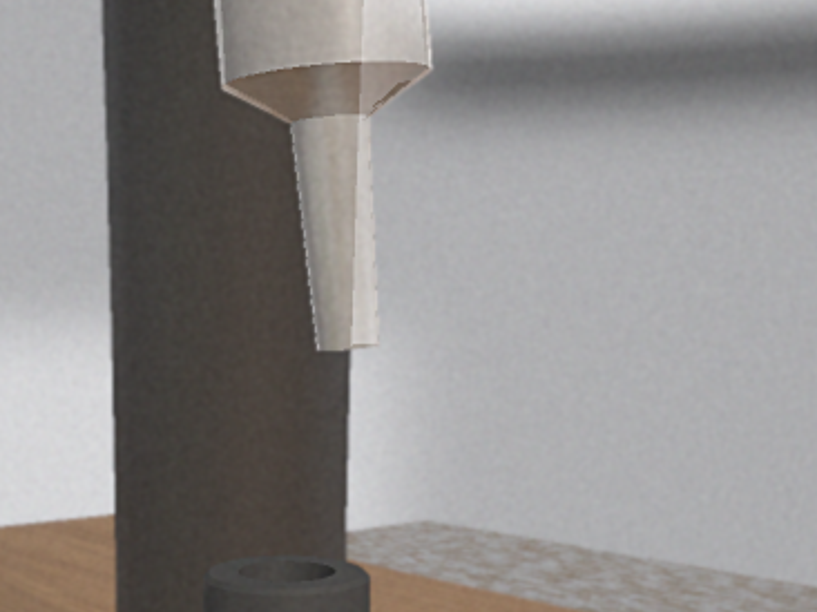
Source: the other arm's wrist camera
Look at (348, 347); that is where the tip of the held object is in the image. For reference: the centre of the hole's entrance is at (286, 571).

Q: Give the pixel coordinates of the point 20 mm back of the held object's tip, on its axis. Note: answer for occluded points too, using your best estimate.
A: (326, 80)
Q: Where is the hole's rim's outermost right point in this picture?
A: (335, 571)
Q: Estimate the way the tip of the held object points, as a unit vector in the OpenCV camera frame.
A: [0.08, 0.99, 0.08]
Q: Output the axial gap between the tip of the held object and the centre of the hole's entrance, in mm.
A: 17.1 mm
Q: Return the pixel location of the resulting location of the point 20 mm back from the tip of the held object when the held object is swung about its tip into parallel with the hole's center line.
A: (349, 81)
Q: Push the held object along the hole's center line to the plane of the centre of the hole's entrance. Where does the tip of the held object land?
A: (347, 571)
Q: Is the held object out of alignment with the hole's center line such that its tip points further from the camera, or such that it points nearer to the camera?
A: further
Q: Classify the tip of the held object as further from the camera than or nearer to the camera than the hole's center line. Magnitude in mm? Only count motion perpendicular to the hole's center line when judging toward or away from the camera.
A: further, 0.1 mm
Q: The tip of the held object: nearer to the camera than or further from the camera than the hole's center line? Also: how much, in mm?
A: further, 0.1 mm
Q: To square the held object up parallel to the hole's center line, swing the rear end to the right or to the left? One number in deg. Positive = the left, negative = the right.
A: -5
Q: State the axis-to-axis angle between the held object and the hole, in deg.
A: 6°
